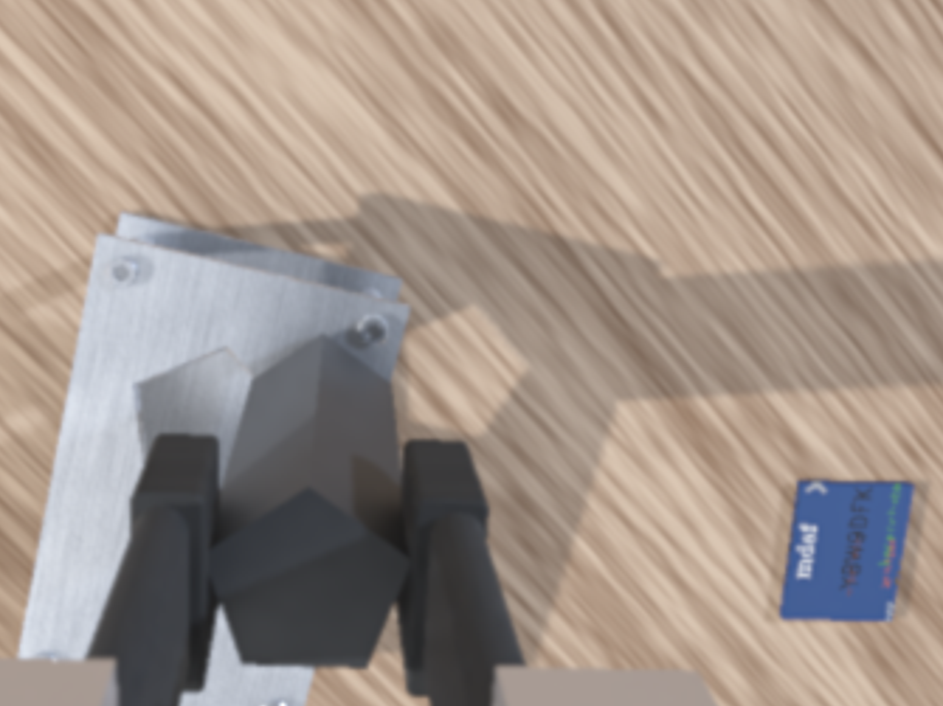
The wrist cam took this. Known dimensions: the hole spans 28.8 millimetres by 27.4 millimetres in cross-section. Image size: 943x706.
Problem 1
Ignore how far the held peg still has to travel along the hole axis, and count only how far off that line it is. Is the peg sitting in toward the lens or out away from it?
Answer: in
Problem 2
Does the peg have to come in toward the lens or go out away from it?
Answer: out
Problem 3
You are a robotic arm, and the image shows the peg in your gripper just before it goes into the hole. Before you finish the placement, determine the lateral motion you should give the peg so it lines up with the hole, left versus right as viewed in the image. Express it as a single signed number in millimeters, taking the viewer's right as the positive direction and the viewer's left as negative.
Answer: -20 mm
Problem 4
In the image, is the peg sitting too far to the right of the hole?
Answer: Yes
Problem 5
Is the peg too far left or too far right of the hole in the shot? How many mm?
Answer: Right, 20 mm
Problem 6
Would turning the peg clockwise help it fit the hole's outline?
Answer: Yes.
